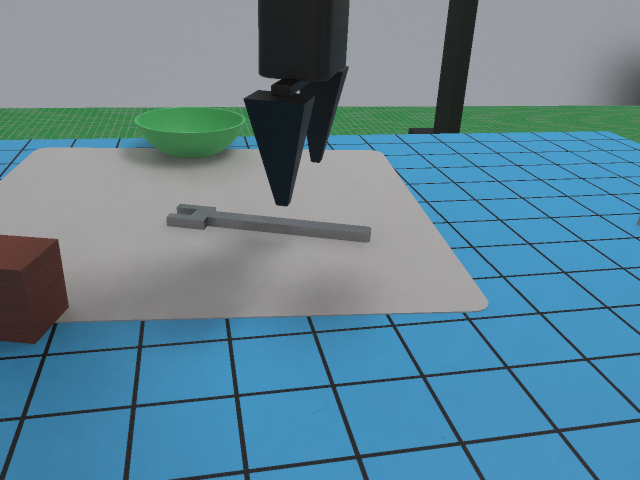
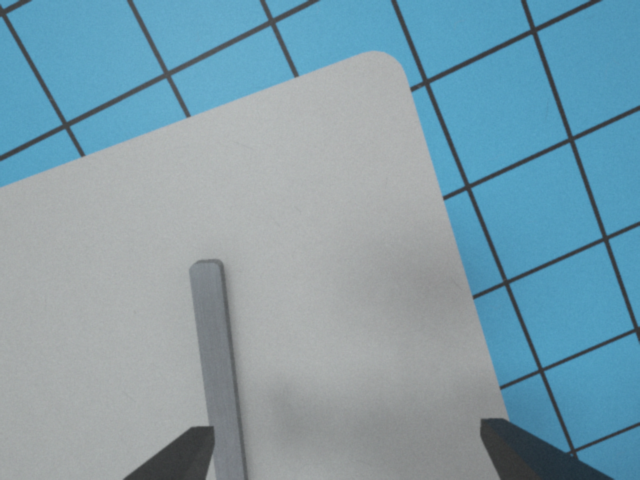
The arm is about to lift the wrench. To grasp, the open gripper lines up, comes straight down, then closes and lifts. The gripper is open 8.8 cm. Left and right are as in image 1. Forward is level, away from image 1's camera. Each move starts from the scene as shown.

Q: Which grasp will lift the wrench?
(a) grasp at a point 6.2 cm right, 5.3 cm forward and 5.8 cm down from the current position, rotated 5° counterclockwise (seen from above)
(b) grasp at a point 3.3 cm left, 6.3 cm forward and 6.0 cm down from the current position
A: (b)

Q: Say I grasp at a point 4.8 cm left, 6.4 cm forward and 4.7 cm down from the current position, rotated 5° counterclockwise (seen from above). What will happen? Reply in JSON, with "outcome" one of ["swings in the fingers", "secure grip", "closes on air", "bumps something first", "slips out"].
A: {"outcome": "closes on air"}

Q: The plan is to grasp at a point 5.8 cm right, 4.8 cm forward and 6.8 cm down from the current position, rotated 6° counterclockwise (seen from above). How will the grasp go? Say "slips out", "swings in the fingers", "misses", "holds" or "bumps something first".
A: bumps something first

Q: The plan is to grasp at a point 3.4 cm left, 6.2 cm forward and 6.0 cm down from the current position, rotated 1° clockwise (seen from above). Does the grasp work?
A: Yes

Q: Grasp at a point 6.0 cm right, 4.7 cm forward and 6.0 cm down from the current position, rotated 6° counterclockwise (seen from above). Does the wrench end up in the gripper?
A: No
